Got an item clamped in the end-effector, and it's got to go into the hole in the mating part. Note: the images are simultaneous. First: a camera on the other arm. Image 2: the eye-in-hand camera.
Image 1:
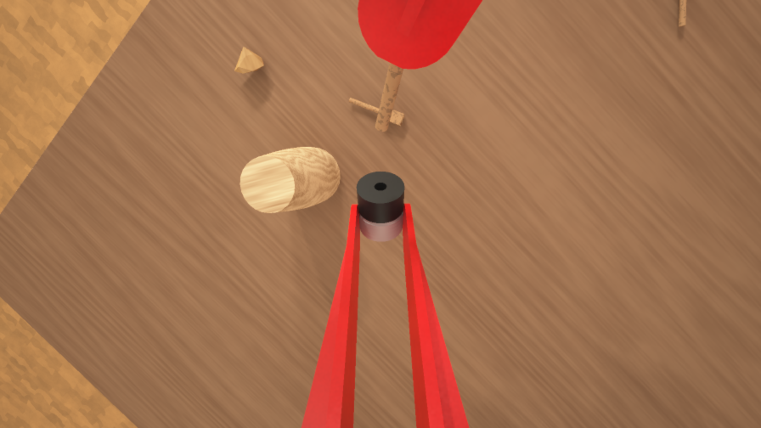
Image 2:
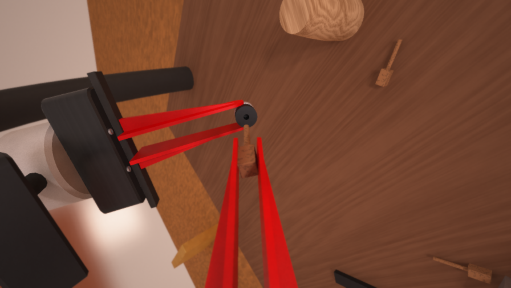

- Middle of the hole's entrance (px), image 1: (380, 186)
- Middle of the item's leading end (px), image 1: (381, 127)
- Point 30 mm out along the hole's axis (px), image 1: (379, 117)
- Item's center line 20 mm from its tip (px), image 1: (395, 70)
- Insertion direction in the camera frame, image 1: [0.01, 0.69, 0.72]
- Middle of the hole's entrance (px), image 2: (246, 117)
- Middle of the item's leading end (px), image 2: (246, 127)
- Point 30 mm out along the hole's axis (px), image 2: (249, 126)
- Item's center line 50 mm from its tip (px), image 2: (248, 170)
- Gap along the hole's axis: 27.8 mm
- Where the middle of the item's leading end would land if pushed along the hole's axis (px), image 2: (243, 118)
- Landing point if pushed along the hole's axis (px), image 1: (382, 190)
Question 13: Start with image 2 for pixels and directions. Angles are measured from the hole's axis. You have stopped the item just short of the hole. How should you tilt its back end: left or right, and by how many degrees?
Right, 4°
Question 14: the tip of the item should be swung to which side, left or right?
left
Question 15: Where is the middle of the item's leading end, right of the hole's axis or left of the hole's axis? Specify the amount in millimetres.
Left, 2.3 mm
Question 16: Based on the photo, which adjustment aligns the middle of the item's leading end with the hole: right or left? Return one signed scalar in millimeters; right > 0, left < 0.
2.3
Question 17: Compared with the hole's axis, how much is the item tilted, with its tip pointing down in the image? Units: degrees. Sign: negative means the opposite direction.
-13
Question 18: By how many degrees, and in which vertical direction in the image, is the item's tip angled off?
13° up
